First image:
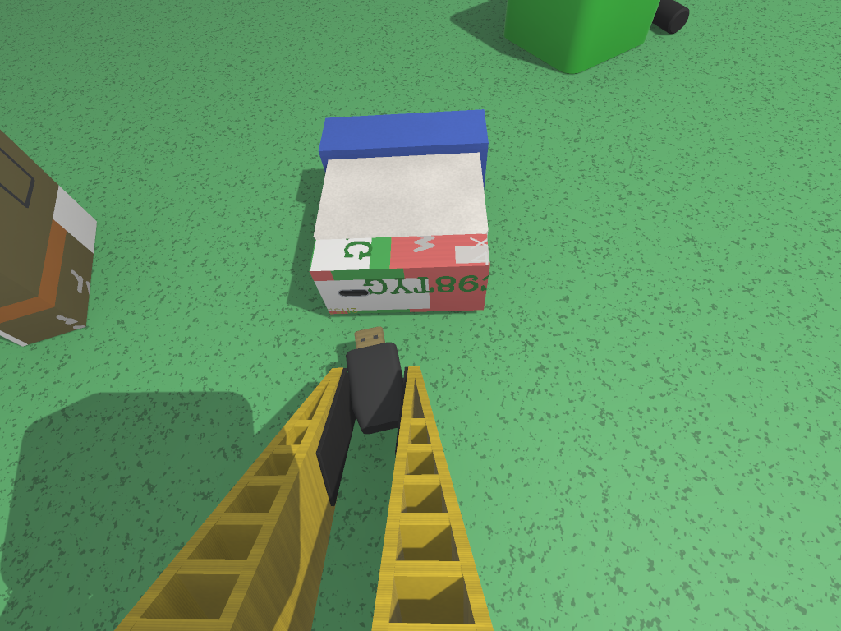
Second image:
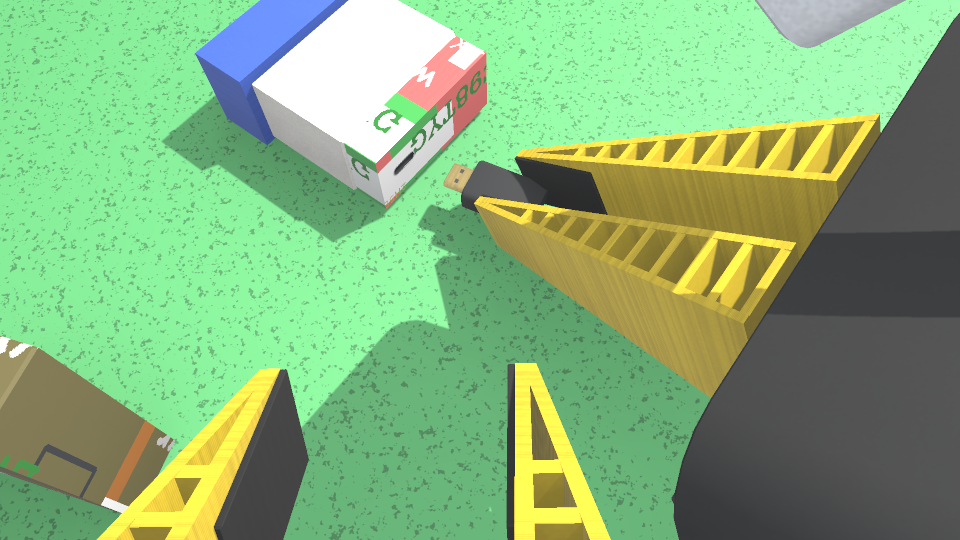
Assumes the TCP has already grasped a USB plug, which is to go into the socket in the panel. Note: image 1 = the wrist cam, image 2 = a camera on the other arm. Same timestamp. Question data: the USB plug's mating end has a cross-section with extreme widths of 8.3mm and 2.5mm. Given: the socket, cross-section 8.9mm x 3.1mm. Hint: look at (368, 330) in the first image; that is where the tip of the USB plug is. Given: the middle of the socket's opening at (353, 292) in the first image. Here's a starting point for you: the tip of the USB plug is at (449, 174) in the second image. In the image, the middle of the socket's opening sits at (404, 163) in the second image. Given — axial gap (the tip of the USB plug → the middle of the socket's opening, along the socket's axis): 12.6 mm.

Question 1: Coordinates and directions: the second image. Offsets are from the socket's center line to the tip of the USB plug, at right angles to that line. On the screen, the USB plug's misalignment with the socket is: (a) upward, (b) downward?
(a) upward

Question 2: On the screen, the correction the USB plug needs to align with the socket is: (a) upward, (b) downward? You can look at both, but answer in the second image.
(b) downward

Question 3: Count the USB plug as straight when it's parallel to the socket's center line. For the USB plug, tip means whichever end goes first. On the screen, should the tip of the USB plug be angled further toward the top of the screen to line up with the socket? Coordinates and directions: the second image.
Yes

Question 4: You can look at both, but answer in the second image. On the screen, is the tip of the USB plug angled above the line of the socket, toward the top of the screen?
No

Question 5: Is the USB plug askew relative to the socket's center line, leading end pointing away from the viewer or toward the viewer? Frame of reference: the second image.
Toward

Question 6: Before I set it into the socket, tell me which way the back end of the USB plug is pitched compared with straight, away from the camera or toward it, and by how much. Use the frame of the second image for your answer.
Away from the camera by 6°

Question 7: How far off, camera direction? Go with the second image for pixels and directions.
3.2 mm too far from the camera.

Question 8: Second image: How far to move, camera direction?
3.2 mm toward the camera.
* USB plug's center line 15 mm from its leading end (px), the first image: (376, 378)
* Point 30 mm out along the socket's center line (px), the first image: (343, 386)
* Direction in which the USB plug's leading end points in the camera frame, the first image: [-0.21, -0.84, 0.51]
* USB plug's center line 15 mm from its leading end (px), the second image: (496, 192)
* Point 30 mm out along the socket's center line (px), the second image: (486, 215)
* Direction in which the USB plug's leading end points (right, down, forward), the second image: [-0.91, -0.37, 0.20]
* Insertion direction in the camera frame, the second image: [-0.80, -0.53, 0.29]
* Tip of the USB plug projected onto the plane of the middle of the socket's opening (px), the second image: (415, 153)
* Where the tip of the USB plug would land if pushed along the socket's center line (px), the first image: (371, 294)

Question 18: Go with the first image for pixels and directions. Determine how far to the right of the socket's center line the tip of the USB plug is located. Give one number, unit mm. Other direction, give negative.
5.3

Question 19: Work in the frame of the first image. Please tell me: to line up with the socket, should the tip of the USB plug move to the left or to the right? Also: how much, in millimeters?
Left, 5.3 mm
